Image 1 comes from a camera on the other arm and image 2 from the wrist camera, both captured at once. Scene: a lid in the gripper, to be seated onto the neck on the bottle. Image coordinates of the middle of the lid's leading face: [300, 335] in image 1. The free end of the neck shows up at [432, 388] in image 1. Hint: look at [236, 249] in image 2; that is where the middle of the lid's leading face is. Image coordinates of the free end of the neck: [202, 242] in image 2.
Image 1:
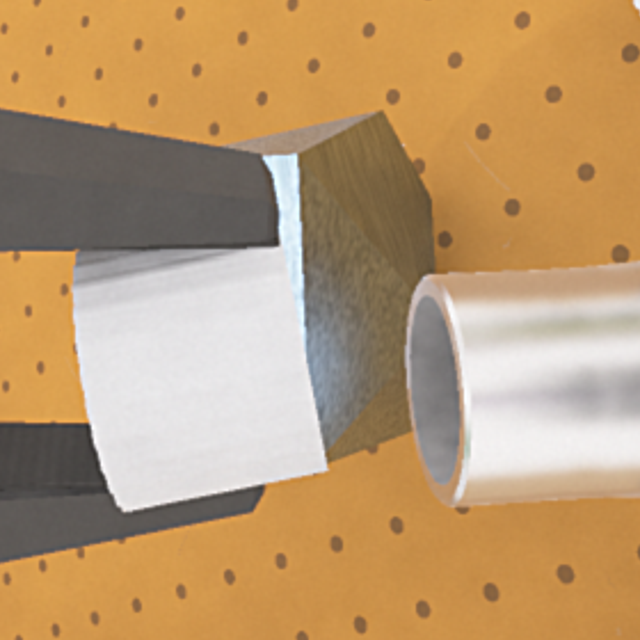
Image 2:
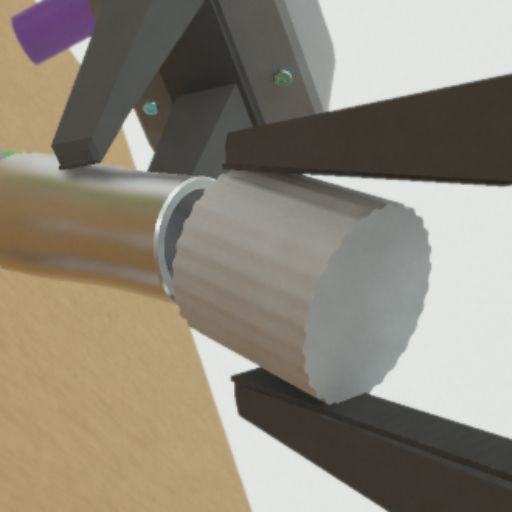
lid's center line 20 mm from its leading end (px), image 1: [113, 373]
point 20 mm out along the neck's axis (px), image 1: [236, 399]
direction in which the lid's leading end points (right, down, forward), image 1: [0.98, -0.20, 0.01]
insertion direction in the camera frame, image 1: [0.99, -0.03, 0.12]
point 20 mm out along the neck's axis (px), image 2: [311, 261]
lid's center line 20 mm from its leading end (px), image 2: [365, 303]
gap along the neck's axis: 12.6 mm
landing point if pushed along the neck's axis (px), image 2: [172, 238]
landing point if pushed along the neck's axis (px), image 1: [417, 330]
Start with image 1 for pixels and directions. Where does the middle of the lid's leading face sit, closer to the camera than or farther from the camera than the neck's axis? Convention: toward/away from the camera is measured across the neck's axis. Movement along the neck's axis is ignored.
farther
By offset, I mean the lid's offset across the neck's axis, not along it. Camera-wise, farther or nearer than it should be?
Farther
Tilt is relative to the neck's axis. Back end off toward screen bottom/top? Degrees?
Toward screen bottom, 8°
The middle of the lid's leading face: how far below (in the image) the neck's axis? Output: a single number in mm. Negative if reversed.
-6.0
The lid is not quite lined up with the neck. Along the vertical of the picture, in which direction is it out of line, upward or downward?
Upward
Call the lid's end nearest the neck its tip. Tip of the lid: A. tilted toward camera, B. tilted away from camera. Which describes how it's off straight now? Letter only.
A
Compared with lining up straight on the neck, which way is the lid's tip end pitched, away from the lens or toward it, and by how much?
Toward the lens, 8°
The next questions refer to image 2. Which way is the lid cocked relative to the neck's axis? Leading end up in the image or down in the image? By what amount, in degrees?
up, 11 degrees
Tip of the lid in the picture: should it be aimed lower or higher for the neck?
lower
